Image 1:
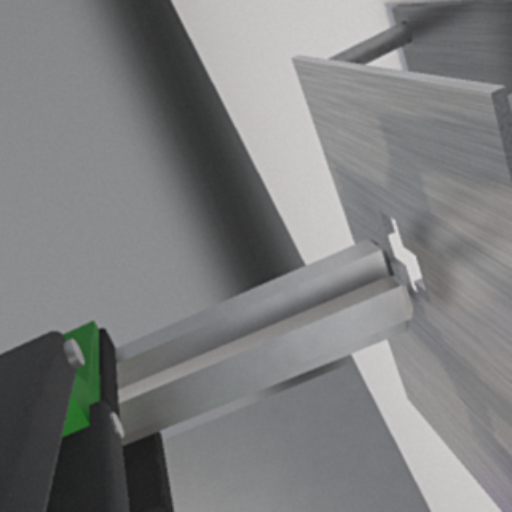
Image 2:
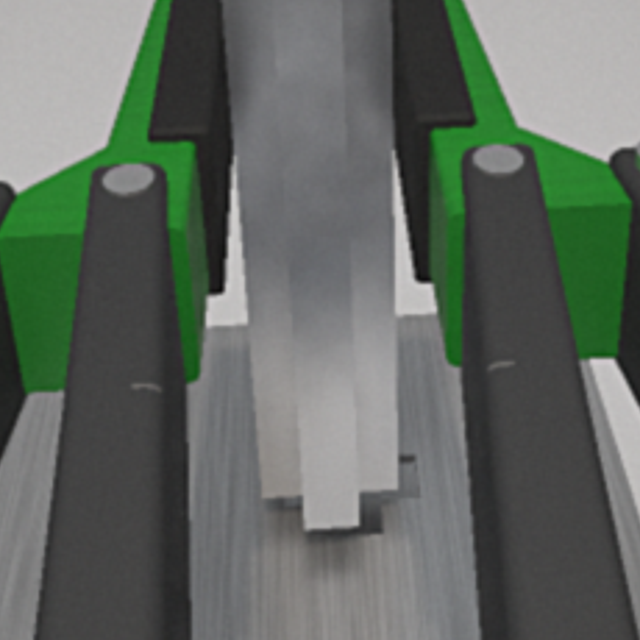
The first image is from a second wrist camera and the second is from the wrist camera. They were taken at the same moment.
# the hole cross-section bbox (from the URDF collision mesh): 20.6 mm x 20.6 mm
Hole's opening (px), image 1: (400, 258)
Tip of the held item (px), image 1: (393, 282)
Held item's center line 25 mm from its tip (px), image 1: (281, 329)
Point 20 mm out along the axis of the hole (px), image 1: (311, 296)
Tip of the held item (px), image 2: (329, 478)
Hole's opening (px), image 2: (351, 479)
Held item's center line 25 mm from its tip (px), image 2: (323, 350)
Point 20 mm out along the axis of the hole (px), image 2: (348, 382)
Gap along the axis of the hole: 3.6 mm
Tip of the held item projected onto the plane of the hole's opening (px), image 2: (330, 495)
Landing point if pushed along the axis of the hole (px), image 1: (409, 275)
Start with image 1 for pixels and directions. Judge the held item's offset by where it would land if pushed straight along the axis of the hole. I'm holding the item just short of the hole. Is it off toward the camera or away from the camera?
It's off toward the camera.
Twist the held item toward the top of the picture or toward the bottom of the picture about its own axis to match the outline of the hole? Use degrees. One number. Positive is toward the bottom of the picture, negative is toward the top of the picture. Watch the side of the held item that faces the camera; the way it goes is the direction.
0
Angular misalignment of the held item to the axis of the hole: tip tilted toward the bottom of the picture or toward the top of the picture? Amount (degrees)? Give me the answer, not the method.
0 degrees
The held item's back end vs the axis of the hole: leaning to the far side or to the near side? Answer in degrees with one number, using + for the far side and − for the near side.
1
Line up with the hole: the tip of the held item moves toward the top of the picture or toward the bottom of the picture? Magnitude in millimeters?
4.2 mm up
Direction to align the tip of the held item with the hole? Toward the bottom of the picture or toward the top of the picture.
Up
